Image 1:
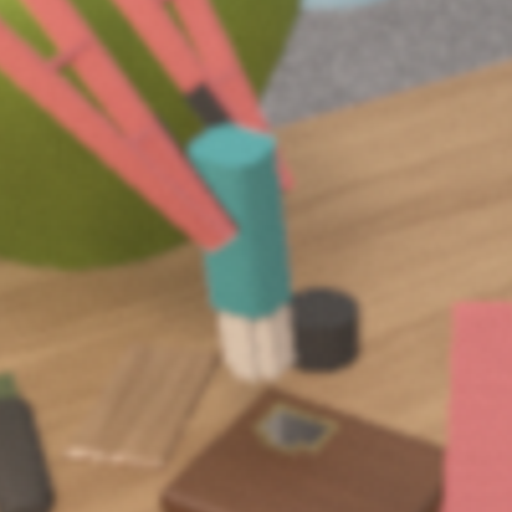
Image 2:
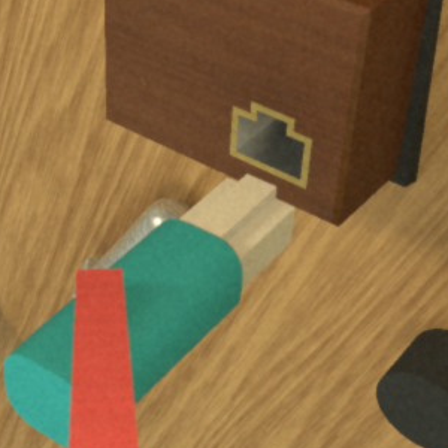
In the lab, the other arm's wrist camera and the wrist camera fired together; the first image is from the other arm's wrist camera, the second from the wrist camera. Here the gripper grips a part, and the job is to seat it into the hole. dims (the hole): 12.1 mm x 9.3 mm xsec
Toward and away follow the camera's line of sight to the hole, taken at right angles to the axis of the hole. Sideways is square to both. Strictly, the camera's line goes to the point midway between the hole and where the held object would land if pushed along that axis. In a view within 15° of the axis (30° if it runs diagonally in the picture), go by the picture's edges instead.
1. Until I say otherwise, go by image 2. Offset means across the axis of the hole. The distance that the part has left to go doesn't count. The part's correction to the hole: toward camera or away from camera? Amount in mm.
Away from camera, 4.0 mm.

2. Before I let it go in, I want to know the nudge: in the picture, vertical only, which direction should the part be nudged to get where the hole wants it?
Up
